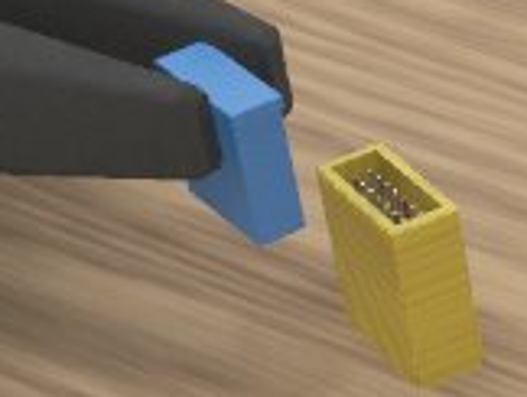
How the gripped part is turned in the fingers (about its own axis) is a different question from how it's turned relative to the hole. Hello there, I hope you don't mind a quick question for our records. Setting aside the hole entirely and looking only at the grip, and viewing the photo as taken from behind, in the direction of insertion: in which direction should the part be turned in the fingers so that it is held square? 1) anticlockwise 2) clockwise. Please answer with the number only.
1
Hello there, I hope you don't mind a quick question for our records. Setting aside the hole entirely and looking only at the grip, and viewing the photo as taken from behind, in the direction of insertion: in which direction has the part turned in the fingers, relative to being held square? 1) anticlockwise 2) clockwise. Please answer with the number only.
2
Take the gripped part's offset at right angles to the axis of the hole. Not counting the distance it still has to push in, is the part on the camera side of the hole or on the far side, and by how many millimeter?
On the camera side, 8 mm.
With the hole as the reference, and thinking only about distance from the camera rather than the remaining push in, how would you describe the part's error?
Closer to the camera than the target
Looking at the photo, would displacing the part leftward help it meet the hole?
No
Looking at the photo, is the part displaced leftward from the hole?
Yes
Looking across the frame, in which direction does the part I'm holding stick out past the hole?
To the left.
